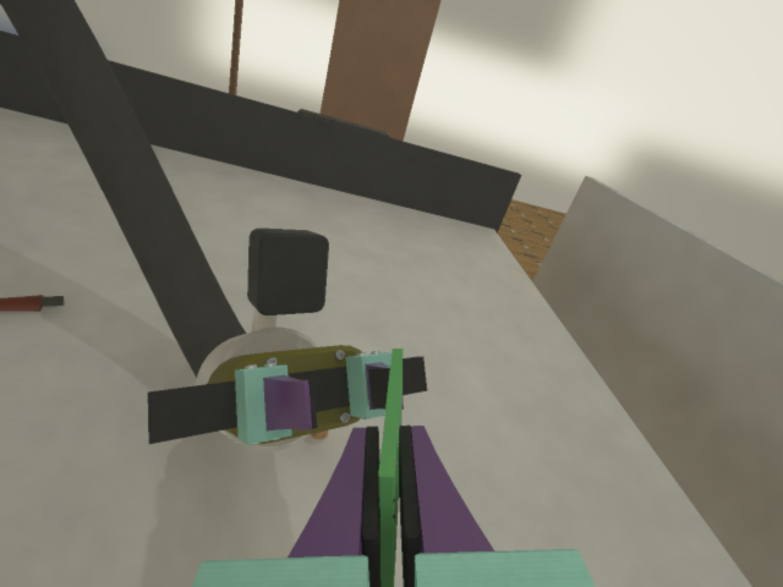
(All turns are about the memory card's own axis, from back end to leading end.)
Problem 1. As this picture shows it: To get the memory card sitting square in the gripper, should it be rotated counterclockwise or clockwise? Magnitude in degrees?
Counterclockwise, 1 degree
